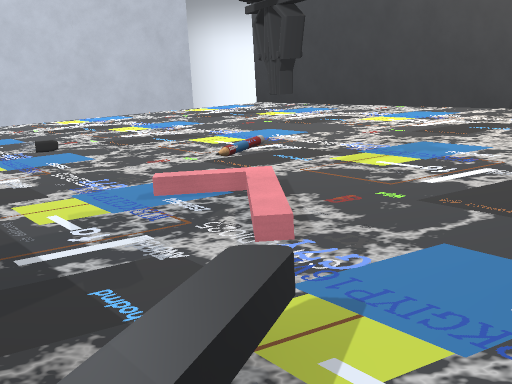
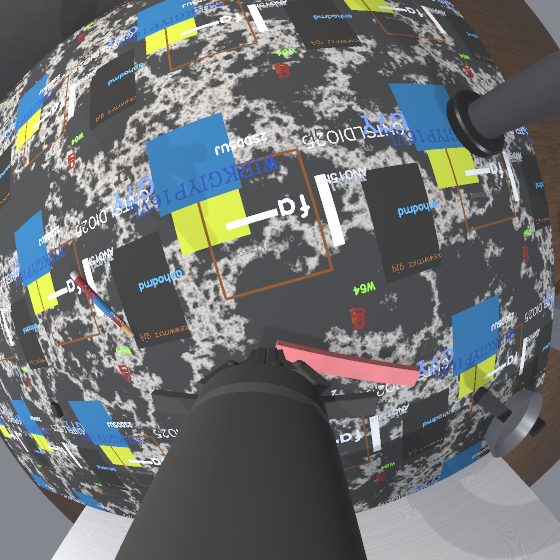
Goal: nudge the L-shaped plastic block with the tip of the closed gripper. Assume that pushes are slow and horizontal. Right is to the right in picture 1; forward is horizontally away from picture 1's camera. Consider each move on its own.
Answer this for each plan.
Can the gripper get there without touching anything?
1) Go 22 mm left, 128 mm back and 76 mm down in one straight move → No.
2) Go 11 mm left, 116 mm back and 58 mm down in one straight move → No.
